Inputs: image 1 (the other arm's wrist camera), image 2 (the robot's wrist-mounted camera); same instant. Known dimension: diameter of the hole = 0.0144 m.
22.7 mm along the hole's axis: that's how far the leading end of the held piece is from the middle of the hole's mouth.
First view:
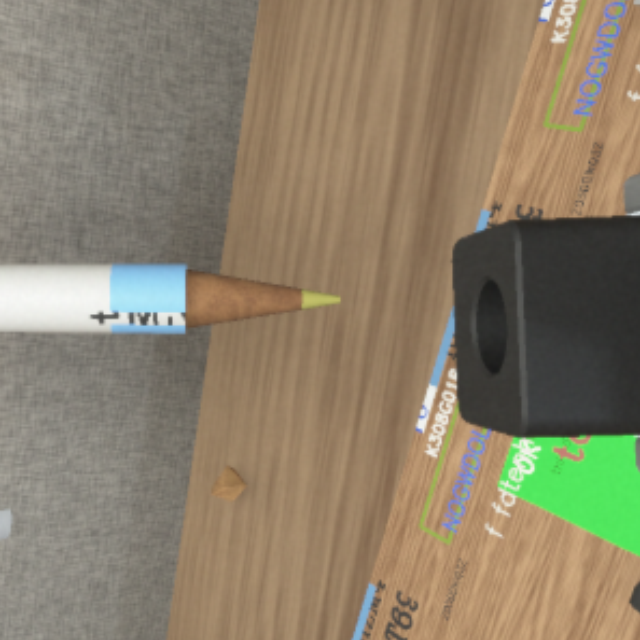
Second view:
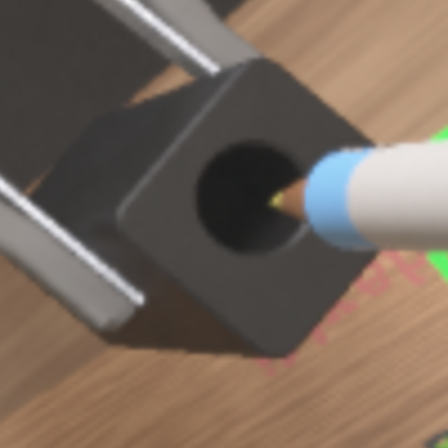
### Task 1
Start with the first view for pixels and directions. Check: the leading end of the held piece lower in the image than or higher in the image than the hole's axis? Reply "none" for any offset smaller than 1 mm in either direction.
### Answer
higher

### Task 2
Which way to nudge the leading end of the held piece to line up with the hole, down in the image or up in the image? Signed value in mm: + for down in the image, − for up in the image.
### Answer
4.9
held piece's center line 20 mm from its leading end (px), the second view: (343, 199)
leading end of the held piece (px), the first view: (340, 299)
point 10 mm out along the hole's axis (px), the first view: (421, 329)
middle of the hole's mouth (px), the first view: (487, 327)
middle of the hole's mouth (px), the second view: (254, 198)
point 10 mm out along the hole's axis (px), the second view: (283, 194)

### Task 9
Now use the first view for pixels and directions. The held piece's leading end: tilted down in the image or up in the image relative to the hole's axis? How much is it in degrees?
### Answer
2° down

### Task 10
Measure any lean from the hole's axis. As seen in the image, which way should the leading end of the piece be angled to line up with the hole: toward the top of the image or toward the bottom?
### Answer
top

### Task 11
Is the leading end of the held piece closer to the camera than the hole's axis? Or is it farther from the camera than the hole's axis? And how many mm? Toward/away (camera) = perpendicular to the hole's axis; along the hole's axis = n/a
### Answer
2.9 mm closer

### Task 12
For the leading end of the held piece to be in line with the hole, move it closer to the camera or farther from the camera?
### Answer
farther
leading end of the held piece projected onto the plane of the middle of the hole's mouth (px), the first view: (493, 294)
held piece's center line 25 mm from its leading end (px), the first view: (174, 298)
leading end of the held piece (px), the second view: (276, 201)
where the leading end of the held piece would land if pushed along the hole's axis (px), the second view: (212, 211)
